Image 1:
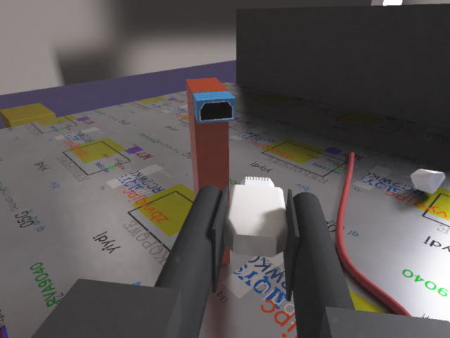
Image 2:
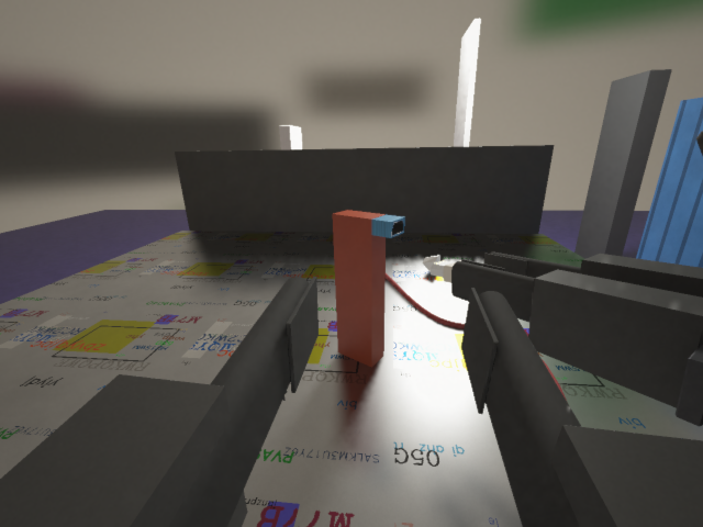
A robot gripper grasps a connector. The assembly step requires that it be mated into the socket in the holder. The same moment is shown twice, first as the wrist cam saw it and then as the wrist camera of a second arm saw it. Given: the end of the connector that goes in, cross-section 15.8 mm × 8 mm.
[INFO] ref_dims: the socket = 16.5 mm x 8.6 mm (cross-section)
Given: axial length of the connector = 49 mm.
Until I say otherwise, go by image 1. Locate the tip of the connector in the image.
(257, 184)
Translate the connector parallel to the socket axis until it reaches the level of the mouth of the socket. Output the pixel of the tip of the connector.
(242, 160)
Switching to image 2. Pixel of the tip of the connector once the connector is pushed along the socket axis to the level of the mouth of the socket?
(405, 260)
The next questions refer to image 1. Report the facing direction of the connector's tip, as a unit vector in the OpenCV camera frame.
[0.12, -0.36, 0.93]
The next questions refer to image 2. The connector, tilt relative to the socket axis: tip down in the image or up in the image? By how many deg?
0.3° down
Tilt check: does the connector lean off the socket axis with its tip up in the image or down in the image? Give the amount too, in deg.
0.3° down
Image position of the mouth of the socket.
(398, 227)
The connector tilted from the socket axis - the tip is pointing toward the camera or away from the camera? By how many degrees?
19.9° away
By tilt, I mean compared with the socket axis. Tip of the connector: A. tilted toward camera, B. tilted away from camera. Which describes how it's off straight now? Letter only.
B
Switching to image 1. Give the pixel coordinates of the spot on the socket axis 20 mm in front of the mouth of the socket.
(224, 123)
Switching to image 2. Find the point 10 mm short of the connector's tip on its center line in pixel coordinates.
(448, 269)
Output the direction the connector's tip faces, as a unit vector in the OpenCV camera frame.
[-0.56, -0.16, 0.81]
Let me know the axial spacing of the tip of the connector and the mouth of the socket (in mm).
26.8
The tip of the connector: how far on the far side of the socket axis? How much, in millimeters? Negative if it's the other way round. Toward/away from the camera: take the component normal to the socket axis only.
22.7
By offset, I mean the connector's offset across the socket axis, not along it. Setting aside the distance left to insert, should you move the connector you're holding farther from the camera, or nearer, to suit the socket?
Nearer
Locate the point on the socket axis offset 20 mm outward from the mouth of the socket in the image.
(423, 231)
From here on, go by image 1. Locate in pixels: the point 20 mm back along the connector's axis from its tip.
(256, 204)
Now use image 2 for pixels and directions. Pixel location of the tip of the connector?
(437, 267)
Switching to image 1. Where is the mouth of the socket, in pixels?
(216, 110)
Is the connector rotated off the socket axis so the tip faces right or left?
right
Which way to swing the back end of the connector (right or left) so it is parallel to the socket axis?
right
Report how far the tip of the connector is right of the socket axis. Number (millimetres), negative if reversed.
14.5
